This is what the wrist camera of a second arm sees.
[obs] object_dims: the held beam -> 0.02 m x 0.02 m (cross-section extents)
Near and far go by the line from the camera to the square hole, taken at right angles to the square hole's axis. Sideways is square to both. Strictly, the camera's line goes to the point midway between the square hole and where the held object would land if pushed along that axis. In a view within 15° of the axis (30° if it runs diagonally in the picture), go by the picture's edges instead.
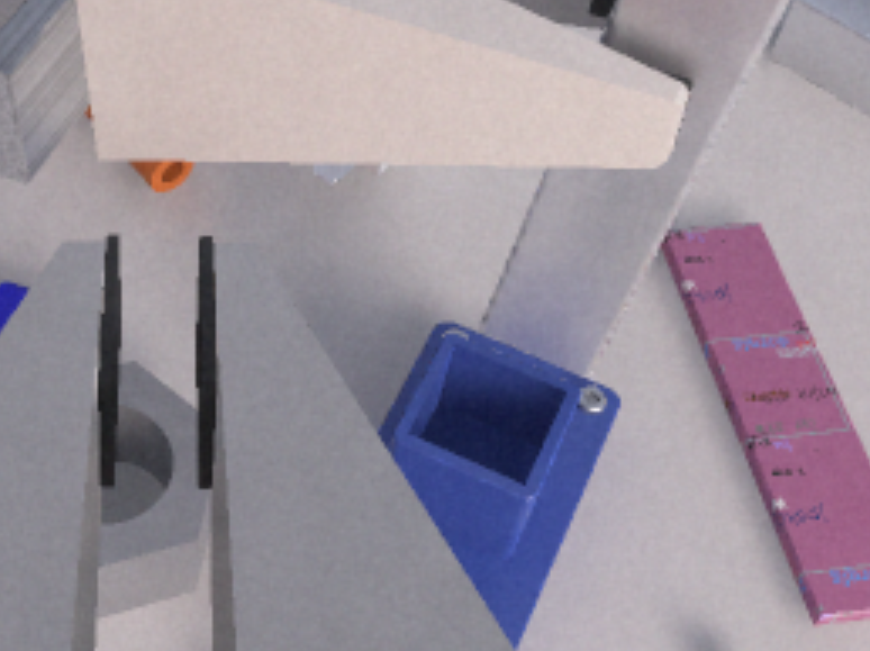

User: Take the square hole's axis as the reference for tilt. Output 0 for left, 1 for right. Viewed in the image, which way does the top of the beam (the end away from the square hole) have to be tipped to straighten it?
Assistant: 0
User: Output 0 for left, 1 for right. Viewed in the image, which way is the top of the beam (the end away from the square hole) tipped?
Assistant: 1
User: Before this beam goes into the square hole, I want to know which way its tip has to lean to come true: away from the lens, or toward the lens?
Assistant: Away from the lens
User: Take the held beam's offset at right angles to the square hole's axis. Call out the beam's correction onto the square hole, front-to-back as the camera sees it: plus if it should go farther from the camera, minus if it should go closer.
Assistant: -12.3 mm
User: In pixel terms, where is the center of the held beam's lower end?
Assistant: (550, 316)
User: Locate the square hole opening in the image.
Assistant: (488, 412)
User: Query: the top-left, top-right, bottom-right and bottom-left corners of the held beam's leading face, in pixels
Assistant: (514, 256), (622, 303), (589, 380), (477, 329)
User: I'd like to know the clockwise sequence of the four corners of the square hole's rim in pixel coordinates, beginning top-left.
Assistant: (454, 343), (567, 391), (524, 485), (407, 433)
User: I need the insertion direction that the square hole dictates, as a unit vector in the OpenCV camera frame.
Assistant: [-0.02, 0.59, 0.80]
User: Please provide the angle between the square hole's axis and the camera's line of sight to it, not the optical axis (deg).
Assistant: 34
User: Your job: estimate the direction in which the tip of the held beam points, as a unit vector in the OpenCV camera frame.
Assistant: [-0.13, 0.66, 0.74]
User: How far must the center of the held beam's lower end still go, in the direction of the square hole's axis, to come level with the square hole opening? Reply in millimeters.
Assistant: 15.6 mm
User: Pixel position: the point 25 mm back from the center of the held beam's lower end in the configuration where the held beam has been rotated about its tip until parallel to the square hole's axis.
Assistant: (584, 222)
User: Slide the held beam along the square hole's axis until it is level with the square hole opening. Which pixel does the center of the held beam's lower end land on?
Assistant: (532, 367)
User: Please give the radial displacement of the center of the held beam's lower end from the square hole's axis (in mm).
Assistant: 13.1
